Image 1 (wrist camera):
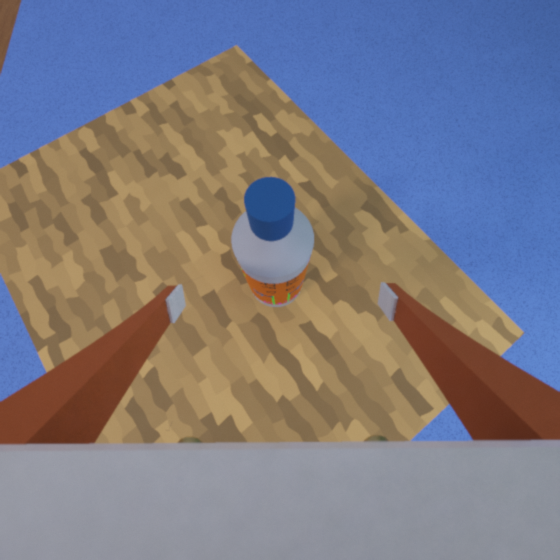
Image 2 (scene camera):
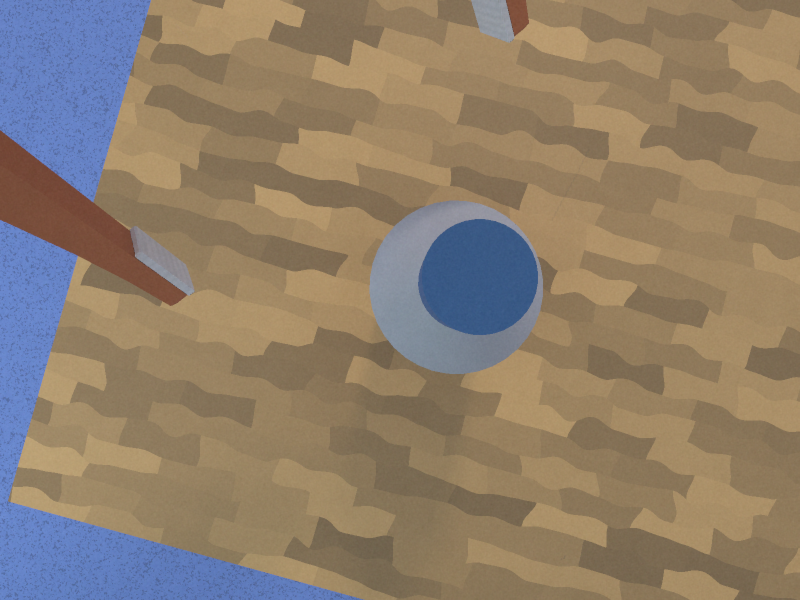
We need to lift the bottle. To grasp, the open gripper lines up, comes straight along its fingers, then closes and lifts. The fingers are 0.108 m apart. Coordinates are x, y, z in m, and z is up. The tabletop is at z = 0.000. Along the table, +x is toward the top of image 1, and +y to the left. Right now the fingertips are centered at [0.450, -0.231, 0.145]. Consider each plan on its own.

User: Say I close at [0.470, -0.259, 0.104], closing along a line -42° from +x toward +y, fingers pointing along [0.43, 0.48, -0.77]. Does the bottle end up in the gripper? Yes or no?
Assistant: No

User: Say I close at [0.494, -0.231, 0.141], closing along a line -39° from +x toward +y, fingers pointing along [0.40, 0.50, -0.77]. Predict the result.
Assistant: It's held firmly, and lifts cleanly.

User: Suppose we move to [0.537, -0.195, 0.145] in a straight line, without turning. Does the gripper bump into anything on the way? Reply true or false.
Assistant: false

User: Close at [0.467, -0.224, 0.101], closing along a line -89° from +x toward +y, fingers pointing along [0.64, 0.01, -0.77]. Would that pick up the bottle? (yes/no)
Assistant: no

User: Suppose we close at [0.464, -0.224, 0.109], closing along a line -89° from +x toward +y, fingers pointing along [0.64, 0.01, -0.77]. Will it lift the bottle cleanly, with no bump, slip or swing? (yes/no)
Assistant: no

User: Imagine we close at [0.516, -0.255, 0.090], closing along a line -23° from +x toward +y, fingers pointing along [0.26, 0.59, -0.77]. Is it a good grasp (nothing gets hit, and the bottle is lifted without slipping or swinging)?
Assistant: No

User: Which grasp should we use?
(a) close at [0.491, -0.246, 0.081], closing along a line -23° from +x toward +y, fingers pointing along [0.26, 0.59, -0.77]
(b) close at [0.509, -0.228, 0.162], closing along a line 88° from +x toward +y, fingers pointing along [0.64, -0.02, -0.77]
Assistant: (b)

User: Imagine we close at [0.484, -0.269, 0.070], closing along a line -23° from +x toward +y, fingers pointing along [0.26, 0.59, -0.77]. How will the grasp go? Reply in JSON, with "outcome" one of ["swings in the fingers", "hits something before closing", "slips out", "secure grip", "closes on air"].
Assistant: {"outcome": "closes on air"}

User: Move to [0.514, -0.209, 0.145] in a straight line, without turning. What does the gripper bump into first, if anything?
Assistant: Nothing

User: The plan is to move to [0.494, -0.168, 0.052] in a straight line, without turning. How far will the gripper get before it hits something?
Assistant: About 0.071 m
